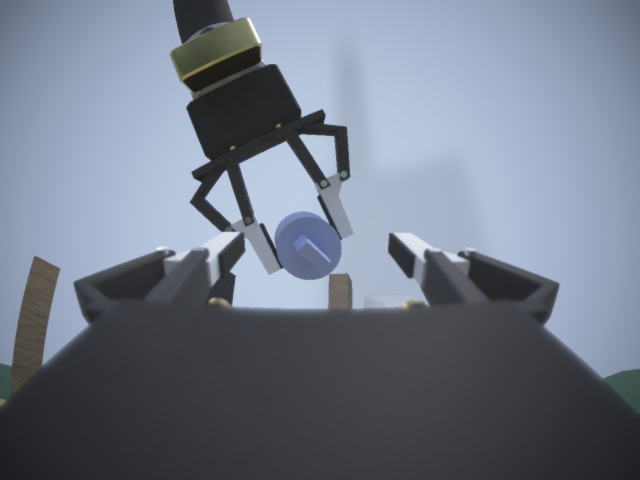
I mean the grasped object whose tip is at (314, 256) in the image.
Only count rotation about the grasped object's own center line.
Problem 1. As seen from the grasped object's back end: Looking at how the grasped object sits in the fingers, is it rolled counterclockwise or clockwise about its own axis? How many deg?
Clockwise, 20 degrees

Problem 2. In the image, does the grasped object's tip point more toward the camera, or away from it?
Toward
